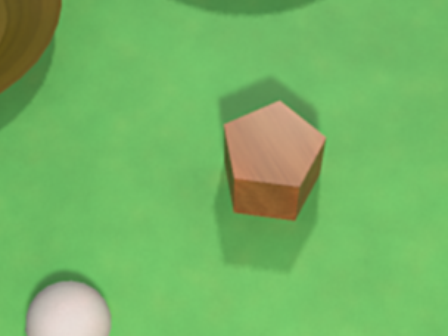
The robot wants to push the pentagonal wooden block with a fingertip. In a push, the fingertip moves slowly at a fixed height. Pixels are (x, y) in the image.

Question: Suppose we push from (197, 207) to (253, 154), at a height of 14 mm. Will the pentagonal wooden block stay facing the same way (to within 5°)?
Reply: No
